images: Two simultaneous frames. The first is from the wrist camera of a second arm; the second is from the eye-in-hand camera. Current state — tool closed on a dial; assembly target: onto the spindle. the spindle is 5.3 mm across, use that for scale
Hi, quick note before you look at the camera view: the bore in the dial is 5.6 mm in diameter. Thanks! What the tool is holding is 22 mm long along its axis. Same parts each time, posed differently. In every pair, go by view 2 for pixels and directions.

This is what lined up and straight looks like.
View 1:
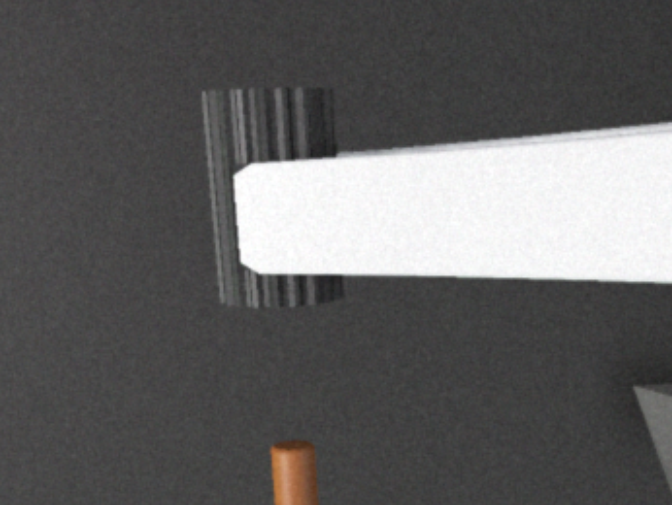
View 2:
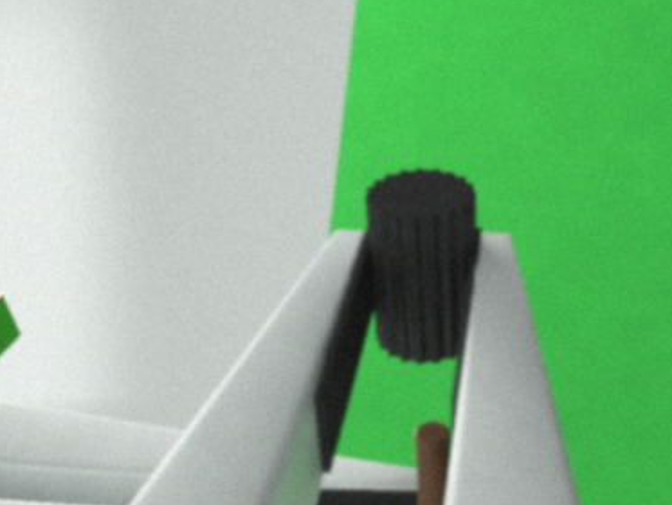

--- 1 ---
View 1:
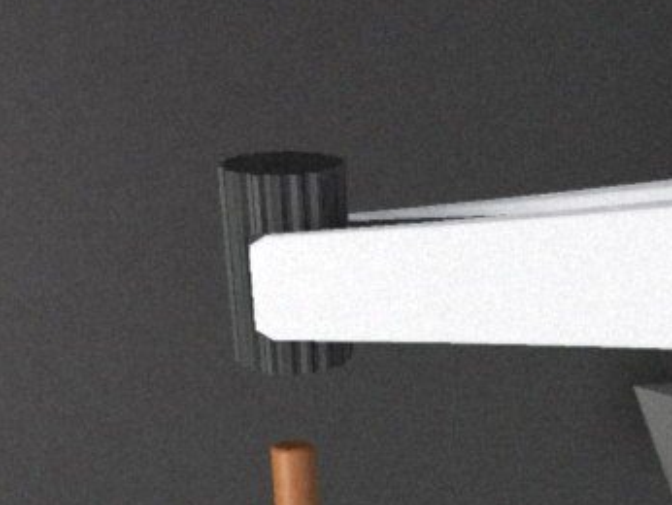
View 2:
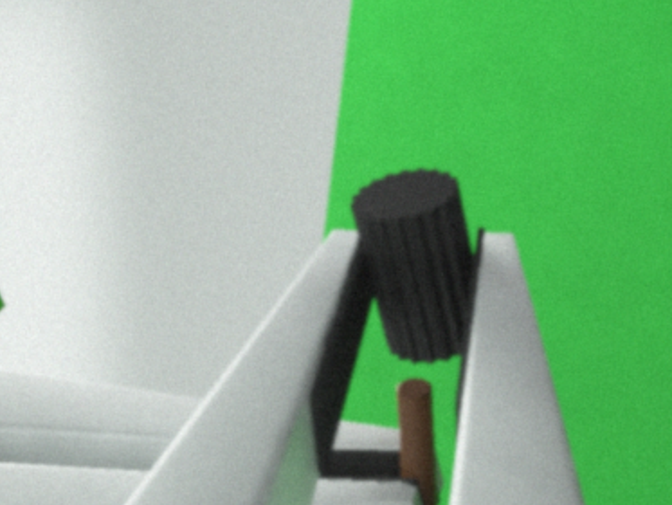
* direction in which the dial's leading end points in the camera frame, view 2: [0.14, 0.86, 0.50]

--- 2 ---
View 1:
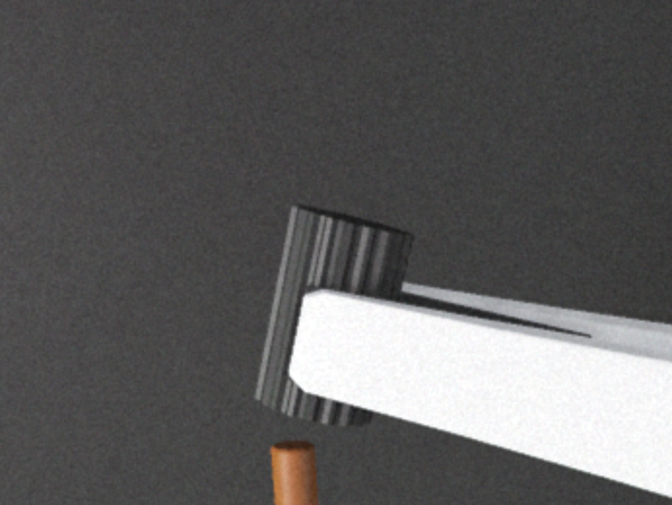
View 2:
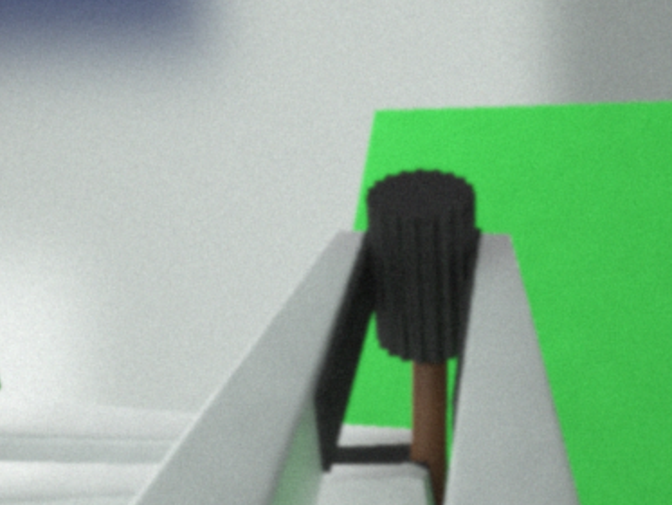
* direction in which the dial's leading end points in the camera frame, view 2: [-0.01, 0.86, 0.51]

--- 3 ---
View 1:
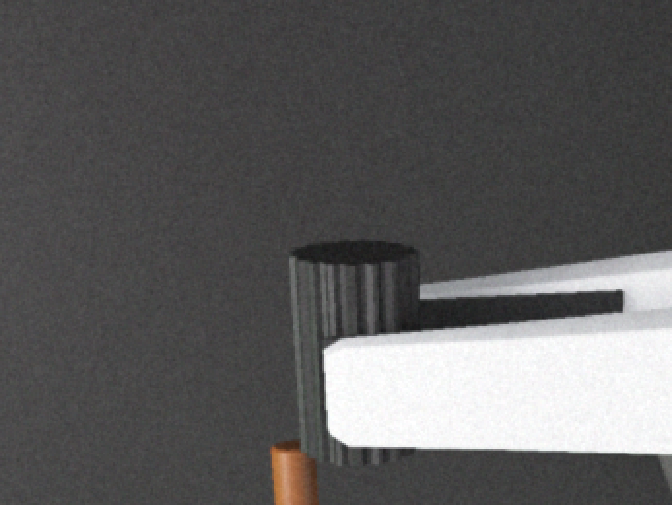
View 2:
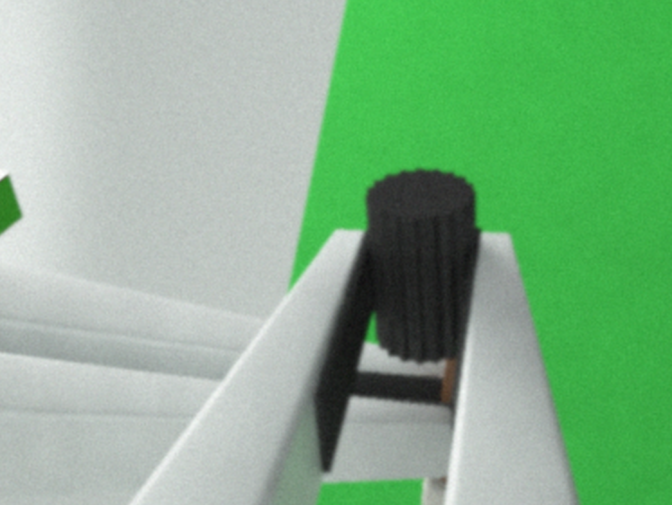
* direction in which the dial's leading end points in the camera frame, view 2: [-0.01, 0.86, 0.51]

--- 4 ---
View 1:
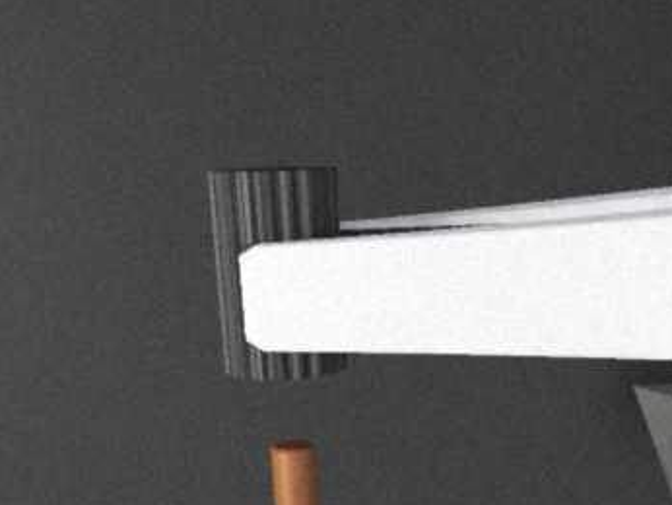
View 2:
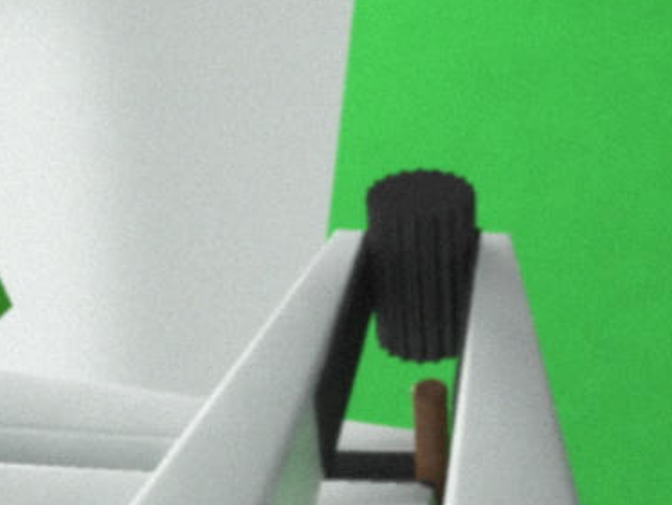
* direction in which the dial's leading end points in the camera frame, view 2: [-0.01, 0.86, 0.51]
